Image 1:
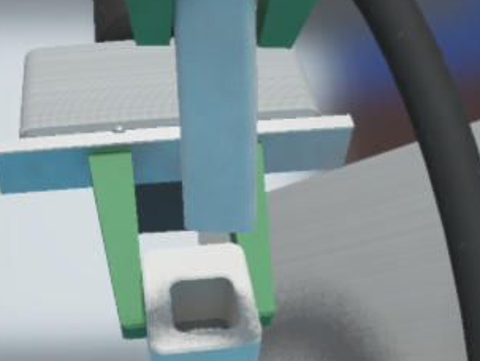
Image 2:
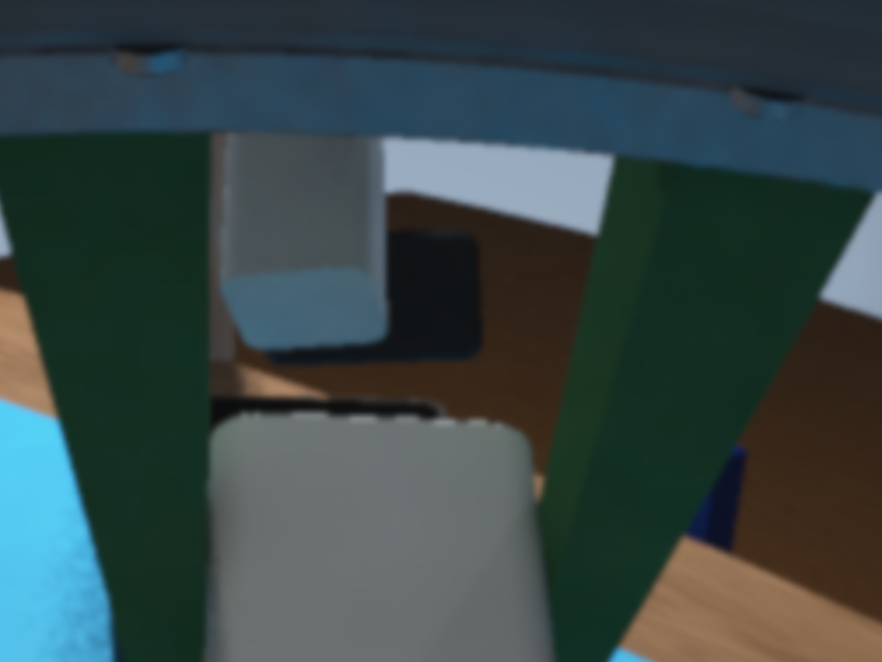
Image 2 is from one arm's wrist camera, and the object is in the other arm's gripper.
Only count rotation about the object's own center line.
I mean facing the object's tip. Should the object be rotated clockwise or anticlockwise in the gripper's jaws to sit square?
clockwise
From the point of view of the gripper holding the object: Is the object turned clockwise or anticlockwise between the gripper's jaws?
clockwise
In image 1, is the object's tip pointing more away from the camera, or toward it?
away
